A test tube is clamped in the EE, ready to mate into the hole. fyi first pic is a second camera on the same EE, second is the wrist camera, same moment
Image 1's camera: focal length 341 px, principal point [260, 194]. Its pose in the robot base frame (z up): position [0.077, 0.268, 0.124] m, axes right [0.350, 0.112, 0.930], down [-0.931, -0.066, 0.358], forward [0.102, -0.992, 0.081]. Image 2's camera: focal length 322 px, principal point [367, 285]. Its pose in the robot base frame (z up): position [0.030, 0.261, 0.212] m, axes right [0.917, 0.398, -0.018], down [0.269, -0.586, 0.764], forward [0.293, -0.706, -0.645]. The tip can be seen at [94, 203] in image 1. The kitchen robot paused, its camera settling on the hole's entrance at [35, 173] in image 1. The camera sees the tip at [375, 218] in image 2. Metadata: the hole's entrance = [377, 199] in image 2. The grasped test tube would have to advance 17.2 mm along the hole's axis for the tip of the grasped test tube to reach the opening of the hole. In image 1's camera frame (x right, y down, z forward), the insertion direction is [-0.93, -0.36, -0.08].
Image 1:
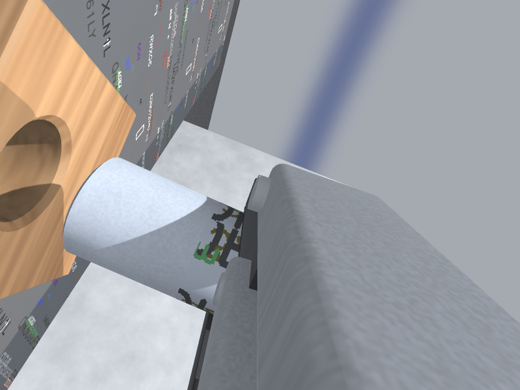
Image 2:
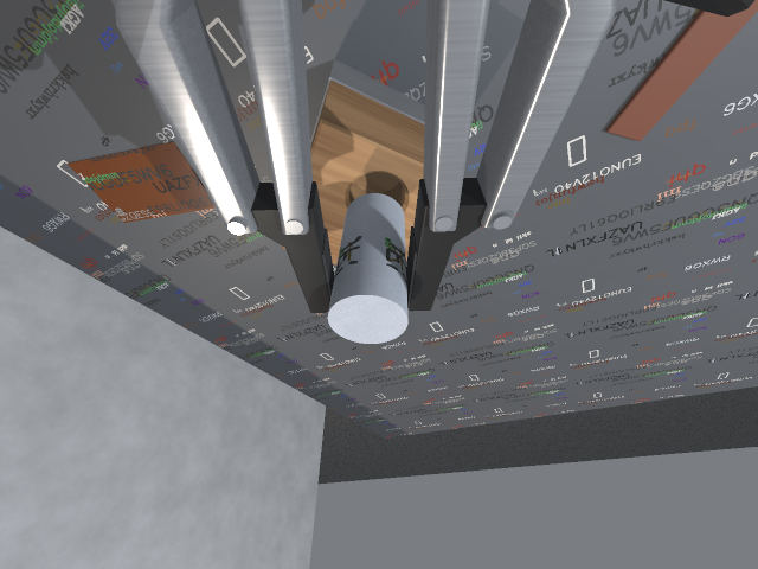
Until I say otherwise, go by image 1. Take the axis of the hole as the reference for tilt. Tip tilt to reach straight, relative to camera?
2° toward the camera.

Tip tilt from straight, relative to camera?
2° away from the camera.

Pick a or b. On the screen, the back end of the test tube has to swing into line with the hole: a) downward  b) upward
b

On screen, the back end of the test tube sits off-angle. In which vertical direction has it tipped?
Down

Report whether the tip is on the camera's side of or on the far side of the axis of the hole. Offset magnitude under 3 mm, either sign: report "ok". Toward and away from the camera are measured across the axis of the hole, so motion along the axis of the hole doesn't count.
ok

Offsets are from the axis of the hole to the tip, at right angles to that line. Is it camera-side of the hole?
Yes.
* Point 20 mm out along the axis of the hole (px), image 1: [109, 201]
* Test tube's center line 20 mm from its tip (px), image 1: [165, 234]
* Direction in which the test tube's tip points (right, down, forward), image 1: [-0.91, -0.41, -0.04]
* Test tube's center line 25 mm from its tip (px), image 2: [372, 253]
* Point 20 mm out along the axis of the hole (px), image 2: [377, 225]
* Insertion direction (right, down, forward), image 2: [0.02, -0.76, 0.64]
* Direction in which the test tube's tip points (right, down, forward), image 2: [0.06, -0.73, 0.68]
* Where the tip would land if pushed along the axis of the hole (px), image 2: [375, 196]
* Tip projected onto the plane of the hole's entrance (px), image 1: [29, 179]

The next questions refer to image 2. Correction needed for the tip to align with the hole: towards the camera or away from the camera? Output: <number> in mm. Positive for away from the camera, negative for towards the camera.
2.1
